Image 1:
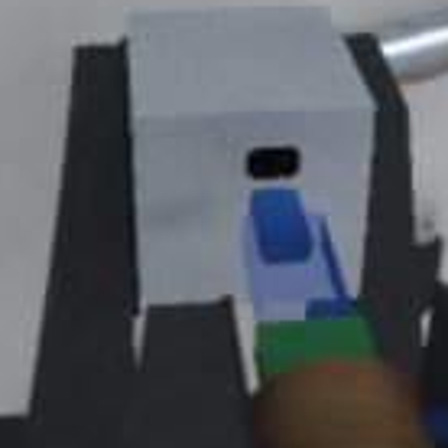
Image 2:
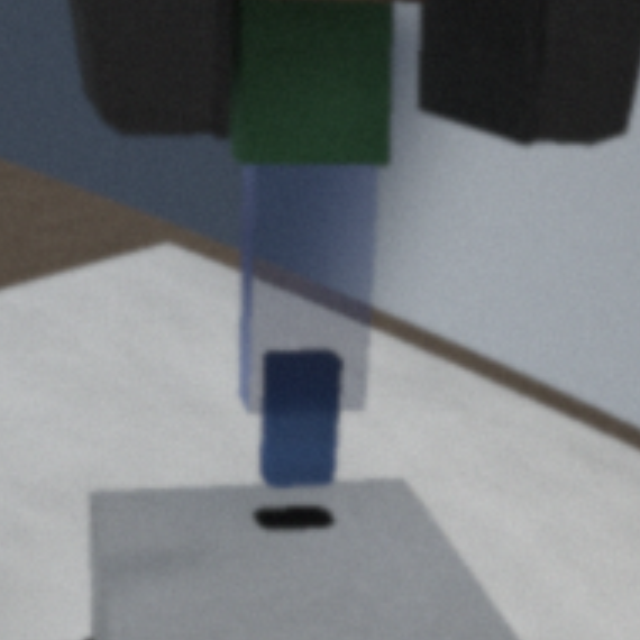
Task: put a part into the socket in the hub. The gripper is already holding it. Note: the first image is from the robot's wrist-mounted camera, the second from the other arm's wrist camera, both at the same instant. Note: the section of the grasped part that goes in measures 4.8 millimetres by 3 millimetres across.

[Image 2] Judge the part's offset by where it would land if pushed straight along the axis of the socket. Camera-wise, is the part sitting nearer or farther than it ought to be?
nearer
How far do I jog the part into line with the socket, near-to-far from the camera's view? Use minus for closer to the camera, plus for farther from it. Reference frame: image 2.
+1.9 mm
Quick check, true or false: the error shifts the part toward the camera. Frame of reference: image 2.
True
